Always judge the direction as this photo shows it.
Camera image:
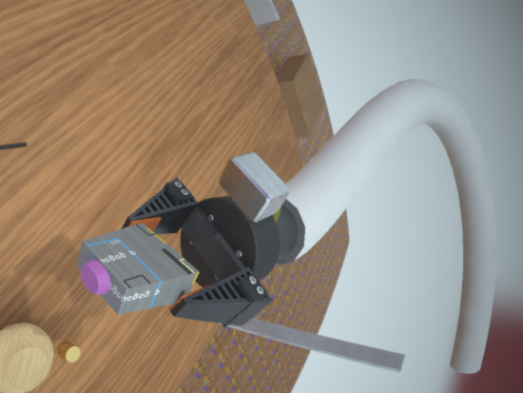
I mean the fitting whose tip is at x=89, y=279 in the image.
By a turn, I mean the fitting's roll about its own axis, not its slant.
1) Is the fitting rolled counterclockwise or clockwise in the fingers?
counterclockwise
